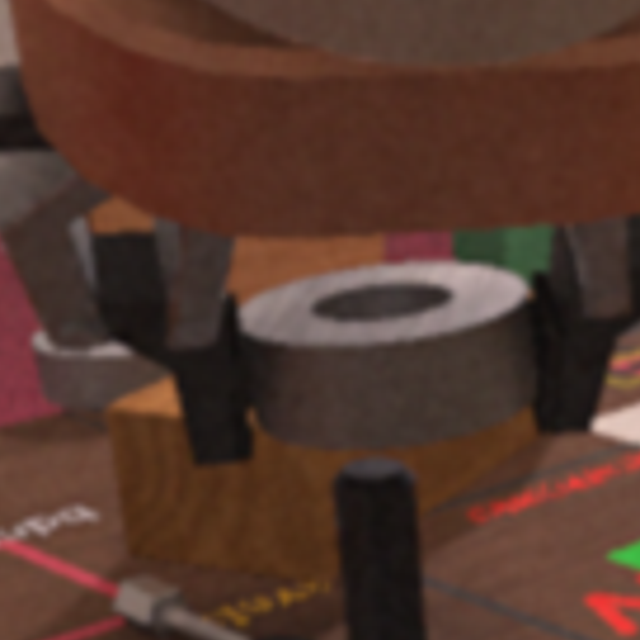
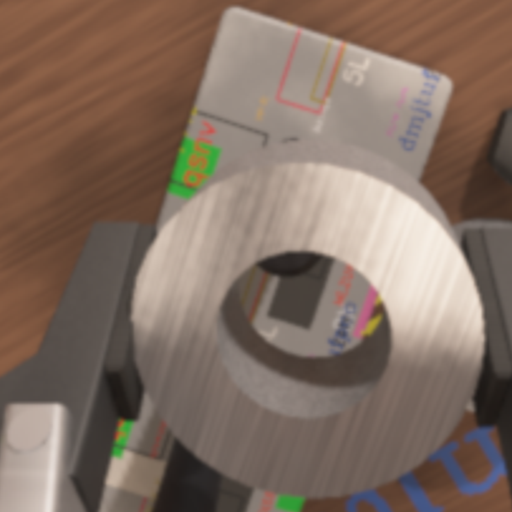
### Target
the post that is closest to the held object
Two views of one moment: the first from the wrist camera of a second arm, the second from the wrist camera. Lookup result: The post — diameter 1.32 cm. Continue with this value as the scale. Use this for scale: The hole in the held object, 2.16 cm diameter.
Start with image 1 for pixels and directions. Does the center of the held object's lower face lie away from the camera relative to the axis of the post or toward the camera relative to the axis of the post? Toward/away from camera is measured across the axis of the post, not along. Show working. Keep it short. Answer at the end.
Image 1: leading end at (397,402), post at (372,467)
Image 2: leading end at (312,286), post at (285,242)
Let g be the gap along the axis, d the offset away from image 1's camera, and s the offset to the right in image 1
s ≈ 4.6 mm
In image 1 it looks 9.4 mm out along the axis: 0.95 g + 0.31 d = 9.4
In image 2 it looks 5.7 mm out along the axis: 0.32 g - 0.95 d + 0.03 s = 5.7
Solving: g = 10.6 mm, d = -2.3 mm
So: toward
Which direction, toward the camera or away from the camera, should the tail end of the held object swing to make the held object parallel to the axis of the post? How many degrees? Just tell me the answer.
away, 1°
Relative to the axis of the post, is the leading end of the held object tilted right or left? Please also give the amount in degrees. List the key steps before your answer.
Leading end at (397,402)
10 mm back along its center line: (387,338)
If it were straight, that would be at (392,337)
The difference has a component of 4.8 px left
At about 6.69 px/mm, that's 4.8 / 6.69 = 0.7 mm
Its tail end leans asin(0.7 / 10) = 4° that way, so its leading end points right
So: right, 4°
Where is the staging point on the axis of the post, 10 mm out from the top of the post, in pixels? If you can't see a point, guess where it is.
(367,404)
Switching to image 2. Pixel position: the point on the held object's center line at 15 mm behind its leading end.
(303,333)
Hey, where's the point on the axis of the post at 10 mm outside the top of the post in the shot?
(282,265)
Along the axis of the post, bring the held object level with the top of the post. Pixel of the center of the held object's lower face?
(312,260)
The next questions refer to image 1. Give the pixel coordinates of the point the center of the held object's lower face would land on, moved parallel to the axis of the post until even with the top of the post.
(402,470)
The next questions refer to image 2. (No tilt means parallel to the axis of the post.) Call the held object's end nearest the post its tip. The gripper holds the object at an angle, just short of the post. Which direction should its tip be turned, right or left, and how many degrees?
Left, 4 degrees
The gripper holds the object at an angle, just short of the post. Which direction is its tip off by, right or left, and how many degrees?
Right, 4 degrees
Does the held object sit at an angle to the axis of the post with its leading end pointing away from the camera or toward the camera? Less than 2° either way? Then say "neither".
neither
